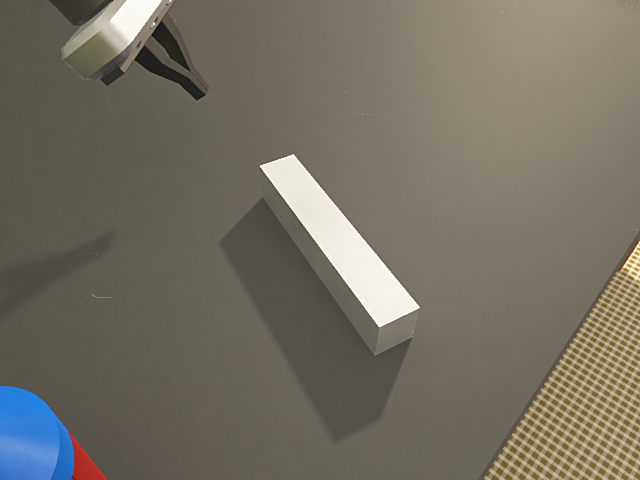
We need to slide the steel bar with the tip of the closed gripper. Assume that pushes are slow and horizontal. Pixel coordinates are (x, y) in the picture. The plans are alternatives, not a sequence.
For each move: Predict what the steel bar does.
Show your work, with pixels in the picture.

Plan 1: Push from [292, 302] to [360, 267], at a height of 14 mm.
Center of mass: [329, 244]
Looking along the push, its line passes 27 mm right of the center of mass.
Pushing on the right turns it counterclockwise.
Answer: It slides, and turns counterclockwise by about 20° (seen from above).

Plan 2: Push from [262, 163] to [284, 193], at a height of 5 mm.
Center of mass: [329, 244]
Looking along the push, its line passes 1 mm left of the center of mass.
That leaves almost no lever to turn it.
Answer: It slides along with almost no turn.

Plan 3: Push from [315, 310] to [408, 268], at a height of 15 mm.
Center of mass: [329, 244]
Looking along the push, its line passes 42 mm right of the center of mass.
Pushing on the right turns it counterclockwise.
Answer: It slides, and turns counterclockwise by about 35° (seen from above).

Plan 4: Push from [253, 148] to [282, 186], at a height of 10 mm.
Center of mass: [329, 244]
The line of the push goes through the center of mass.
That leaves almost no lever to turn it.
Answer: It slides along with almost no turn.

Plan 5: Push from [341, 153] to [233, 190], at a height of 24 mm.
Center of mass: [329, 244]
Looking along the push, its line passes 70 mm right of the center of mass.
Pushing on the right turns it counterclockwise.
Answer: It slides, and turns counterclockwise by about 35° (seen from above).

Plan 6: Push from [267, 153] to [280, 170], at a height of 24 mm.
Center of mass: [329, 244]
The line of the push goes through the center of mass.
That leaves almost no lever to turn it.
Answer: It slides along with almost no turn.
